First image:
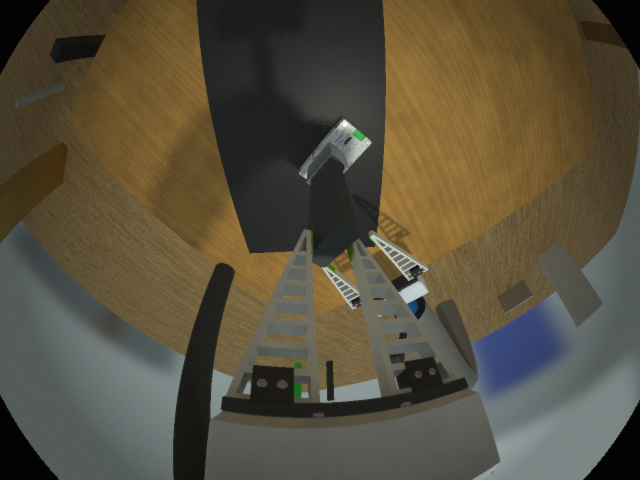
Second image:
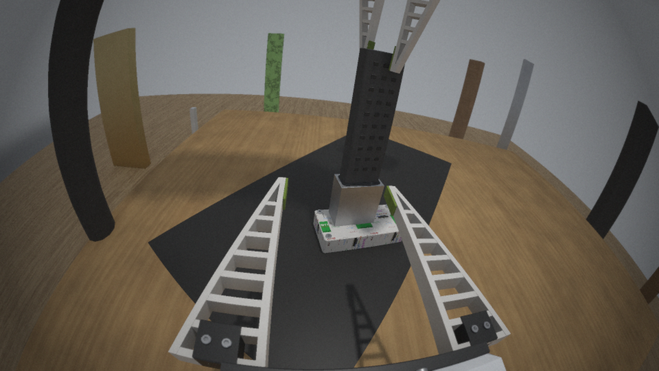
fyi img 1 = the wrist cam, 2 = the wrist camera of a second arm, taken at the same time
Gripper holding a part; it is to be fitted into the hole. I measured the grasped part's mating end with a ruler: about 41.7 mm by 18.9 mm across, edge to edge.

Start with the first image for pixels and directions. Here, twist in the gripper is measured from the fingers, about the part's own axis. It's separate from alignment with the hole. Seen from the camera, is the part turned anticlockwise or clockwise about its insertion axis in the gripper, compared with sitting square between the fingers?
Clockwise
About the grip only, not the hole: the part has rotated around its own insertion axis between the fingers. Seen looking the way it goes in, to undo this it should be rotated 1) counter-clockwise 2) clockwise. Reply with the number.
1
